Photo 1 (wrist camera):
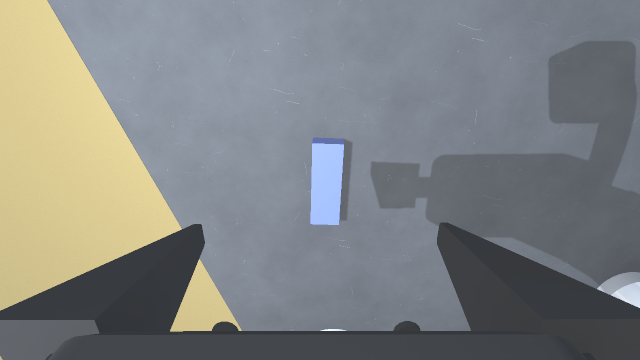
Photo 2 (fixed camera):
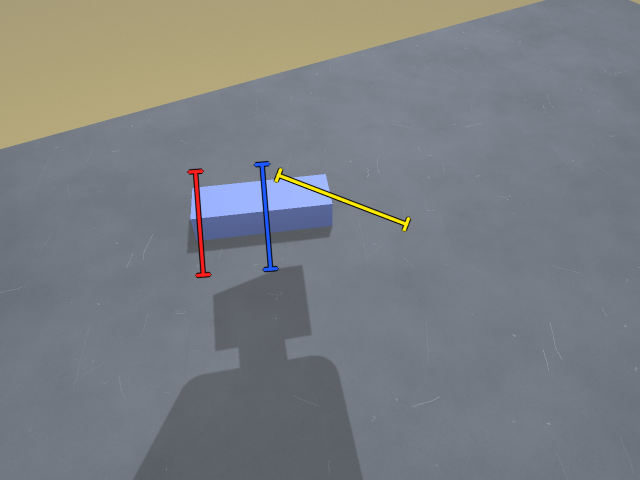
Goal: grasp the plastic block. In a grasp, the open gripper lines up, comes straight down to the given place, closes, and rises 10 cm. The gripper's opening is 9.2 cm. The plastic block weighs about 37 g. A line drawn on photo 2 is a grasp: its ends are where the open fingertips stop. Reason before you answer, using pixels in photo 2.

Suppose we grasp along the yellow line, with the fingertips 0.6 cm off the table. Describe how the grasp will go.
Open fingertips: (278, 175) and (406, 224)
Way in: clear.
The fingers overlap it by 1.2 cm from their tips.
They meet a corner or a slope.
That's too steep for friction to hold.
Answer: It slips out as the fingers close.
